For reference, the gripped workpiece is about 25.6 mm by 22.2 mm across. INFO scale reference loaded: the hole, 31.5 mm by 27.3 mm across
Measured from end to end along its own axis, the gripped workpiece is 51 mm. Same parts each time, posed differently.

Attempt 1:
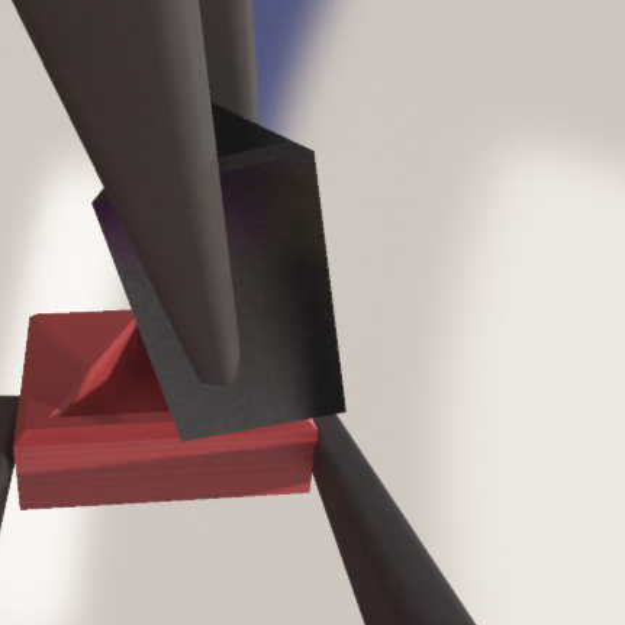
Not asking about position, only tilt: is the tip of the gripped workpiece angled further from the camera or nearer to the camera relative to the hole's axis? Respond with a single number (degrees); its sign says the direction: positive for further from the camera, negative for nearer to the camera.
+15
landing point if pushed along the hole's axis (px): [252, 423]

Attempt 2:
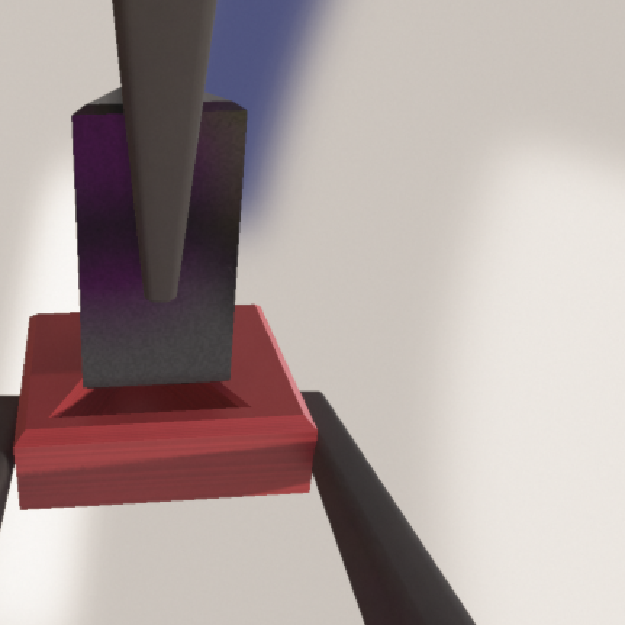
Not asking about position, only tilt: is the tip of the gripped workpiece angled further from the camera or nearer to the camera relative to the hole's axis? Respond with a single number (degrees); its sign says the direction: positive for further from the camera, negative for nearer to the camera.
0
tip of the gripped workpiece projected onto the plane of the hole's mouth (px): [152, 374]

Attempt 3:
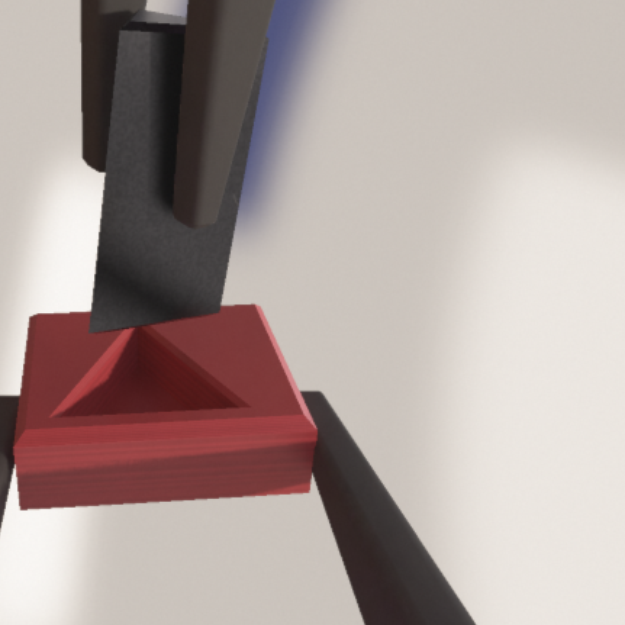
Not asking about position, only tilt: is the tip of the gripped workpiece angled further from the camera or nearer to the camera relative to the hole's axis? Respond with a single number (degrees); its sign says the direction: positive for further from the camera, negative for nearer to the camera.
-3
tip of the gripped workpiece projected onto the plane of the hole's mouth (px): [137, 366]

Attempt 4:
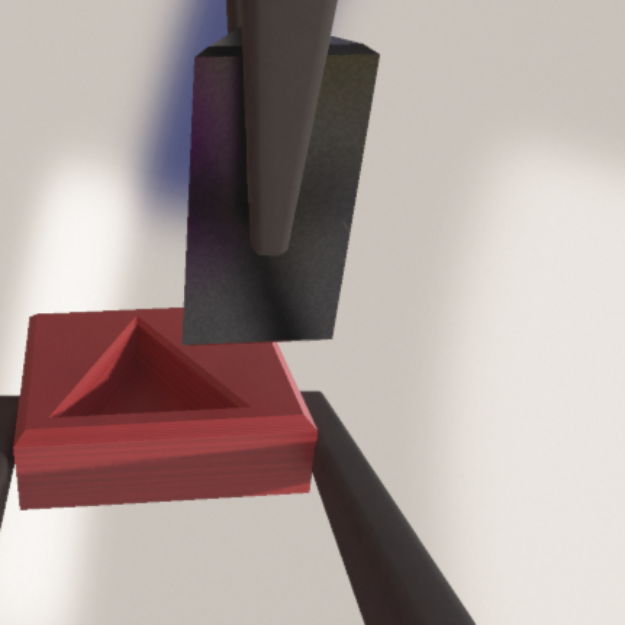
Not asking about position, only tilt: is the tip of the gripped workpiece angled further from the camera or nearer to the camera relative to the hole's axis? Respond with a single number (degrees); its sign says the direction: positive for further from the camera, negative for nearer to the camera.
+3
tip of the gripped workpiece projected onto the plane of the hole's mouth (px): [243, 373]

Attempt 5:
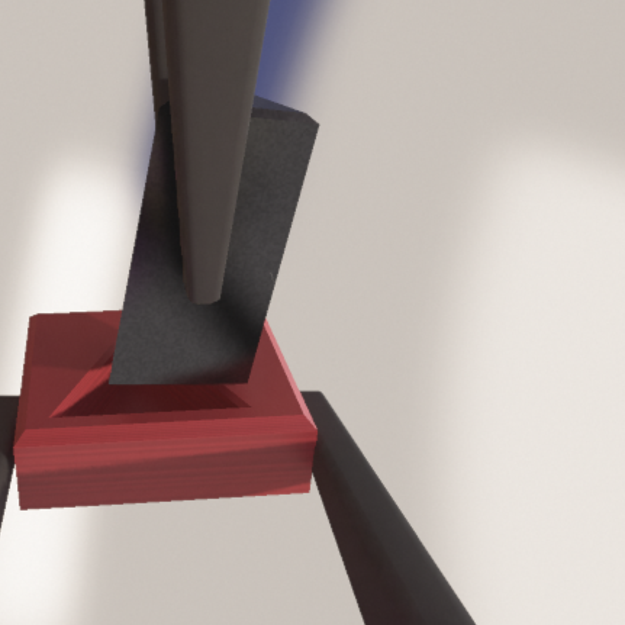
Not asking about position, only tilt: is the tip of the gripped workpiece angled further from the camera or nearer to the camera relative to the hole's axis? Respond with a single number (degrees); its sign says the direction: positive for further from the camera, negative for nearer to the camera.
-2
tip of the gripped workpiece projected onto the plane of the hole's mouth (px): [167, 373]
